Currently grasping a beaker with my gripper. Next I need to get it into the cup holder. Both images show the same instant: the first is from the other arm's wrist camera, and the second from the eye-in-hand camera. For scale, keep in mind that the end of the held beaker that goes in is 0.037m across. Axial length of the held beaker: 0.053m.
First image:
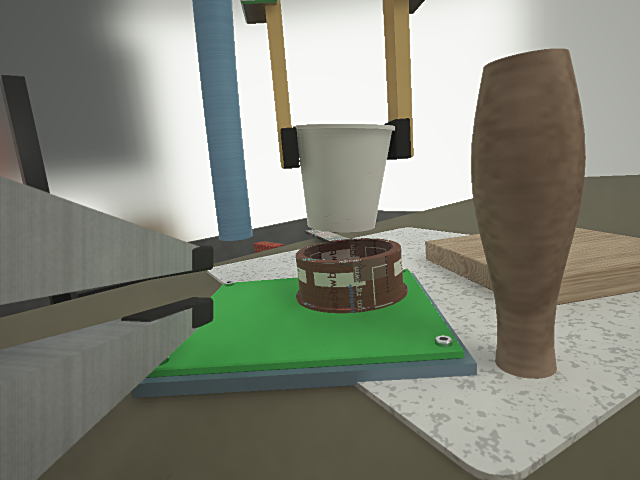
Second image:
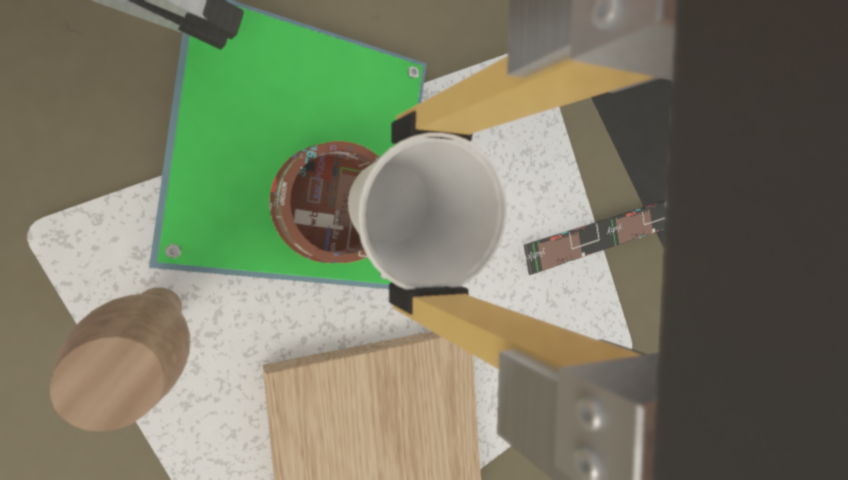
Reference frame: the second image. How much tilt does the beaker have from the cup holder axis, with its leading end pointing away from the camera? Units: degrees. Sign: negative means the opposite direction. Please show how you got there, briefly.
Leading end at [390, 203]
50 mm back along its center line: [434, 214]
If it were straight, that would be at [441, 199]
The difference has a component of 7.8 px toward the camera
At about 2.66 px/mm, that's 7.8 / 2.66 = 2.9 mm
Its tail end leans asin(2.9 / 50) = 3° that way, so its leading end points away from the camera
Answer: +3
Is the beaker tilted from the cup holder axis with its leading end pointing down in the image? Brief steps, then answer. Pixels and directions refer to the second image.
Leading end at [390, 203]
50 mm back along its center line: [434, 214]
If it were straight, that would be at [441, 199]
The difference has a component of 14.4 px down in the image
At about 2.97 px/mm, that's 14.4 / 2.97 = 4.8 mm
Its tail end leans asin(4.8 / 50) = 6° that way, so its leading end points up in the image
Answer: no
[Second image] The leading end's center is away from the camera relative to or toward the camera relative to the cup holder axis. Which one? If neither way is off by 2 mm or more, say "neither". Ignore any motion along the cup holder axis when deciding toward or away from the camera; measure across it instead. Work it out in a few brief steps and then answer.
The second image: leading end at [390, 203], cup holder at [343, 202]
The first image: leading end at [341, 225], cup holder at [347, 248]
Let g be the gap along the axis, d the offset away from the second image's camera, and s the offset downward in the second image
s ≈ 2.4 mm
In the second image it looks 19.7 mm out along the axis: 0.25 g + 0.97 d - 0.02 s = 19.7
In the first image it looks 13.0 mm out along the axis: 0.98 g + 0.2 d + 0.06 s = 13.0
Solving: g = 9.5 mm, d = 17.9 mm
Answer: away
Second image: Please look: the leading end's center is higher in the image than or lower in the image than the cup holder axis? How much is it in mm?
lower, 2.4 mm
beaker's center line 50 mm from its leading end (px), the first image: [343, 132]
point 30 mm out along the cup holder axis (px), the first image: [342, 190]
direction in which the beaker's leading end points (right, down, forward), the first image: [-0.01, 0.98, 0.22]
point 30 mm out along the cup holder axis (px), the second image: [364, 200]
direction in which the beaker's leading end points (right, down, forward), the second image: [-0.37, -0.15, 0.92]
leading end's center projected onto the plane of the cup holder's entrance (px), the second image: [382, 204]
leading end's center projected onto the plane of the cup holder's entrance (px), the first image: [342, 242]
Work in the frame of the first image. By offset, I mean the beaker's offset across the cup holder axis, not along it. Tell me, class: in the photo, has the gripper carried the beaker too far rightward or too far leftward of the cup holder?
It has carried it too far leftward.
